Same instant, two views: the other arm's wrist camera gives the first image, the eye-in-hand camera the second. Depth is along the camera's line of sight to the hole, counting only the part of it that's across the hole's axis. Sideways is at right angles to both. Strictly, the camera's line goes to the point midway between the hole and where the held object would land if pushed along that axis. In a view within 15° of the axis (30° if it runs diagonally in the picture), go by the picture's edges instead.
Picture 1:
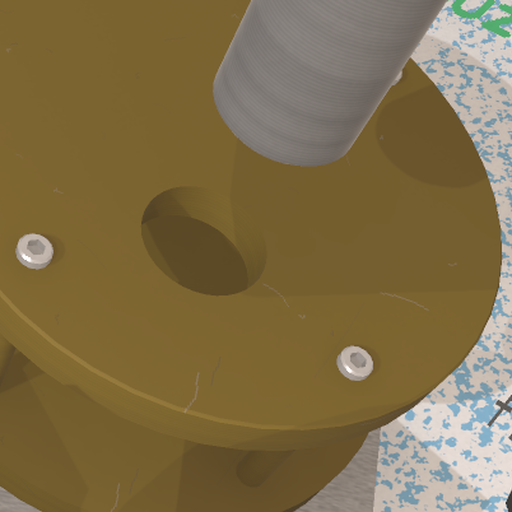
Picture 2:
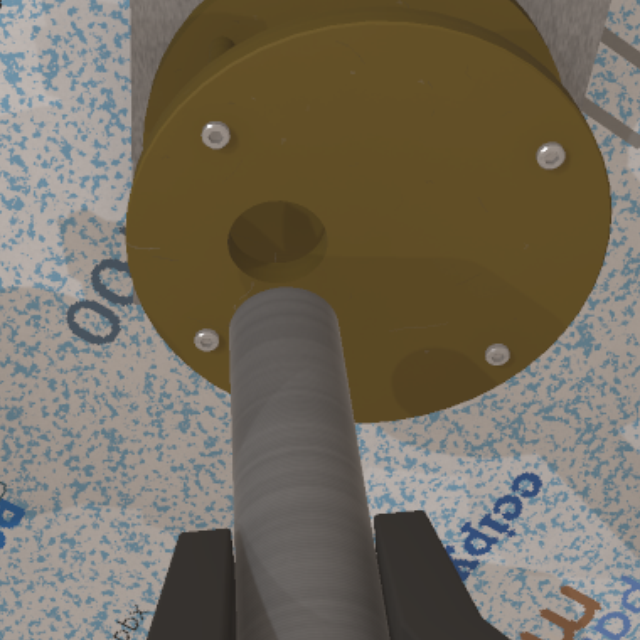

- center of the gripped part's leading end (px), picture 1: [281, 115]
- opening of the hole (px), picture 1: [204, 239]
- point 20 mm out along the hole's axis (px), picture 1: [265, 138]
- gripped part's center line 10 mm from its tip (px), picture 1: [318, 47]
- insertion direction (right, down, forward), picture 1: [-0.25, 0.43, 0.87]
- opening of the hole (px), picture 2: [277, 243]
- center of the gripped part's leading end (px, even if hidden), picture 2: [283, 327]
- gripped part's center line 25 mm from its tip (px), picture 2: [293, 435]
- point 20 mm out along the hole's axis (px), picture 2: [278, 312]
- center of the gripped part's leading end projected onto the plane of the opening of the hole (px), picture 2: [281, 245]
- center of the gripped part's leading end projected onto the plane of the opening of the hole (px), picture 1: [208, 236]
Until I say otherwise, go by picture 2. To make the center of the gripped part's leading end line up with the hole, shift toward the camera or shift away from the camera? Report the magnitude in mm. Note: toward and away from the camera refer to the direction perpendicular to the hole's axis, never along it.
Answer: 0.4 mm toward
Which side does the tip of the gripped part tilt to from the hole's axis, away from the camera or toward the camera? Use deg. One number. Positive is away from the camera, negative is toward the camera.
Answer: 1
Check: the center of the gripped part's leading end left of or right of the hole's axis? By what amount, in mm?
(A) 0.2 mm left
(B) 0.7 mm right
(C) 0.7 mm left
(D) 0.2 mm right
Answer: B
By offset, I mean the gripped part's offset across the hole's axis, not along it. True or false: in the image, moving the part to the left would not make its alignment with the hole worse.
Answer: True
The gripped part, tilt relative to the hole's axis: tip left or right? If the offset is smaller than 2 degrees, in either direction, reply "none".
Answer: left
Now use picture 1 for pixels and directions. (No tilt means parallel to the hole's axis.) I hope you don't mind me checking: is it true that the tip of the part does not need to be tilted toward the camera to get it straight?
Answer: Yes
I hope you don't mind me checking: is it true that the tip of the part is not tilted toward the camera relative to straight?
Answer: No
